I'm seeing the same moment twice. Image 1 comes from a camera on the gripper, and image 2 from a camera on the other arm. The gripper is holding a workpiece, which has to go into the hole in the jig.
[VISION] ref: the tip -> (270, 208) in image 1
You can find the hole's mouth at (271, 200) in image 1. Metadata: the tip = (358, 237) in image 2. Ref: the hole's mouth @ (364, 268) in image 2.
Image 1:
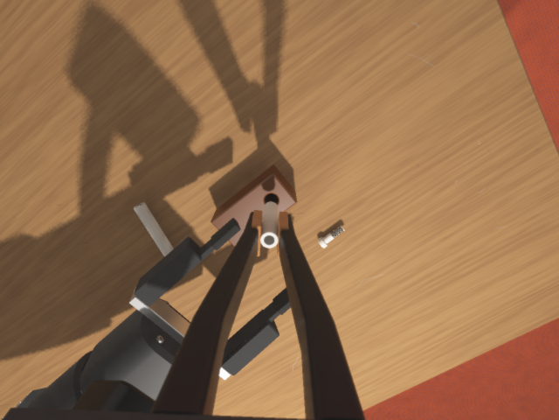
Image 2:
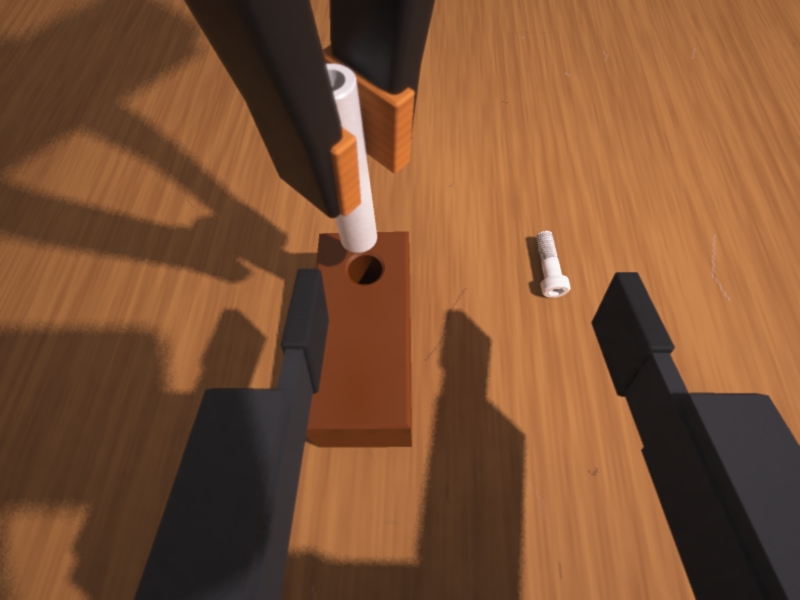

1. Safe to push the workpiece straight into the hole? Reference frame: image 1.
Yes. It's lined up and straight, so guide it straight in.
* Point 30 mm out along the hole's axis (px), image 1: (270, 216)
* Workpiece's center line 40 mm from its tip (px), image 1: (269, 233)
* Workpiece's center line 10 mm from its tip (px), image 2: (354, 214)
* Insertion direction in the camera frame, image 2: [0.04, 0.46, 0.89]
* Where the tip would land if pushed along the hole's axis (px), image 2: (364, 268)
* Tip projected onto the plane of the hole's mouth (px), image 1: (271, 200)
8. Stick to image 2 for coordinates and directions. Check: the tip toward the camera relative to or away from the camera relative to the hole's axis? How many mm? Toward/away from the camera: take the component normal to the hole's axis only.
0 mm
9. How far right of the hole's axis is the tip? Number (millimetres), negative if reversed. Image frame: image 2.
0
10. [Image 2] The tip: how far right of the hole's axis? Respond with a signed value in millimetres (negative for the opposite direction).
0
